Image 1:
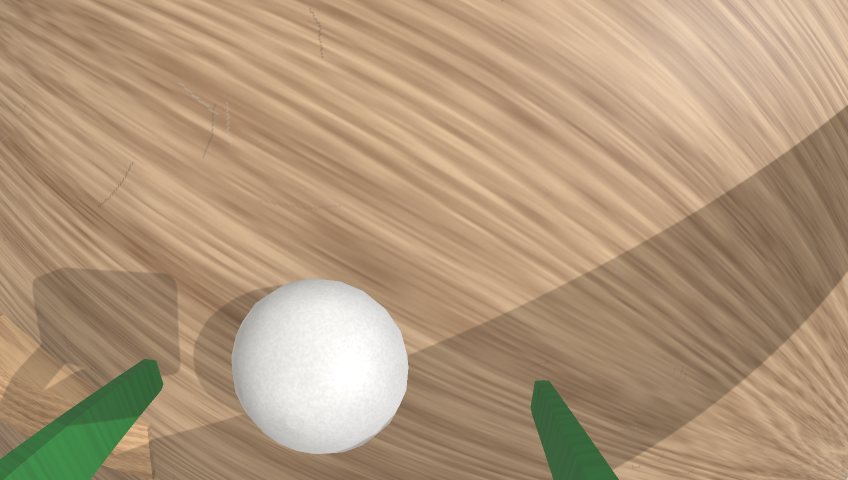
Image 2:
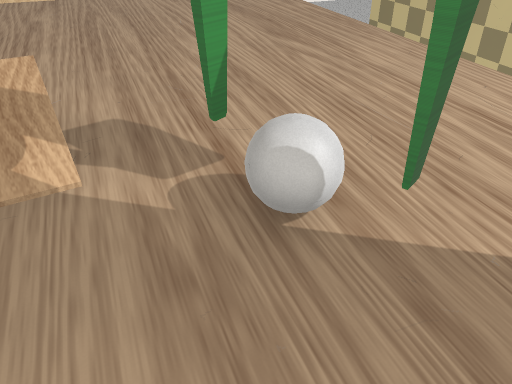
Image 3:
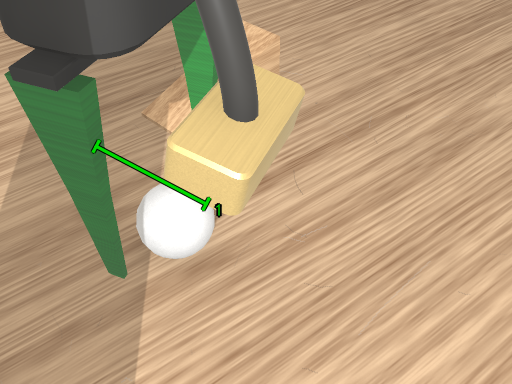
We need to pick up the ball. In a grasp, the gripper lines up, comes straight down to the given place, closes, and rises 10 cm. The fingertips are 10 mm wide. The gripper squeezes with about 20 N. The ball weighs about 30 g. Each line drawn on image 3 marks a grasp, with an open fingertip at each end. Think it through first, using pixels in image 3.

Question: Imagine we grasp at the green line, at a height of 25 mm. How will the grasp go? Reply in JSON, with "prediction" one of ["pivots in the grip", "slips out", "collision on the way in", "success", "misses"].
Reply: Open fingertips: [96, 146] and [206, 204]
Way in: a finger hits the ball at [200, 192].
Answer: {"prediction": "collision on the way in"}
